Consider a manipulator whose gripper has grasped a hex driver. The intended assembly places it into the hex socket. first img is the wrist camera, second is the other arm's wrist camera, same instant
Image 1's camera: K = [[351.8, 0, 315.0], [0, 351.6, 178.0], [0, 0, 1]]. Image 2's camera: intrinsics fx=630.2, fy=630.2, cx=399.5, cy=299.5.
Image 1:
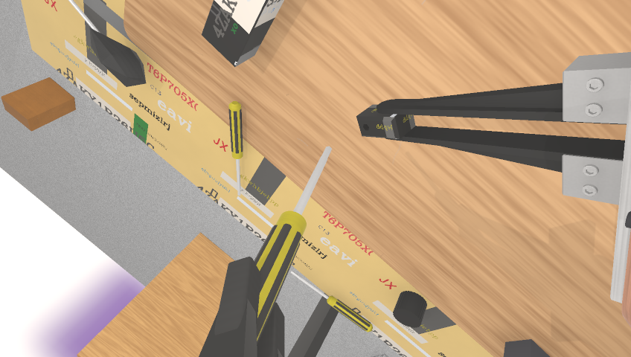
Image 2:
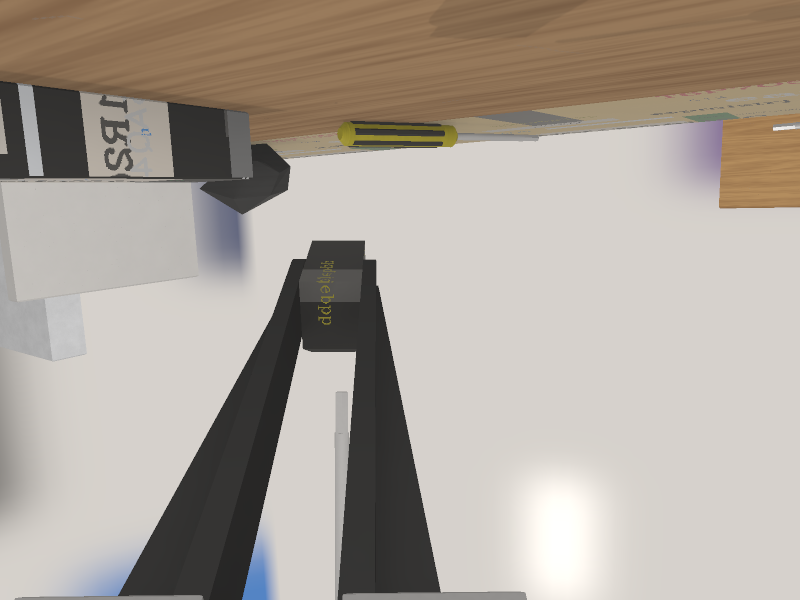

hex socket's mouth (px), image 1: (366, 127)
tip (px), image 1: (328, 148)
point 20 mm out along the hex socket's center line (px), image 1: (341, 146)
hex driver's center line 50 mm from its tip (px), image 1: (298, 211)
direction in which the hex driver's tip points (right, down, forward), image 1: [0.26, -0.54, 0.80]
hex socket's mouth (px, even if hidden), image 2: (336, 316)
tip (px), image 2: (341, 391)
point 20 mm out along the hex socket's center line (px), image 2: (339, 391)
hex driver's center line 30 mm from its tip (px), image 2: (342, 515)
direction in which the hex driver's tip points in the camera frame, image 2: [-0.01, -1.00, 0.09]
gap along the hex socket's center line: 24 mm
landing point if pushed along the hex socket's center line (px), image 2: (338, 306)
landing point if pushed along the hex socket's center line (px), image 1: (357, 127)
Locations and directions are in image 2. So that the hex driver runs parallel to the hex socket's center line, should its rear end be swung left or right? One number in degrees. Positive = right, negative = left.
1.7
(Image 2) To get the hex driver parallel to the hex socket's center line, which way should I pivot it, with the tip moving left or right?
left
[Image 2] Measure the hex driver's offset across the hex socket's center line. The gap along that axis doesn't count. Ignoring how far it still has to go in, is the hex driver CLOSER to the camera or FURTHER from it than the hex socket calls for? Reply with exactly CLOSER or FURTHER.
FURTHER
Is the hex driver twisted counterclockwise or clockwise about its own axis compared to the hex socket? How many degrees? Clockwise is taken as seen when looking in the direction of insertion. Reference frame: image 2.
Unclear from this view: probably between 33.0 degrees clockwise and 1.0 degrees counterclockwise. I'd look again from closer, or from another side.
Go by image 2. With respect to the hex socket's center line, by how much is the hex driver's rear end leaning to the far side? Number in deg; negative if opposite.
-29.2
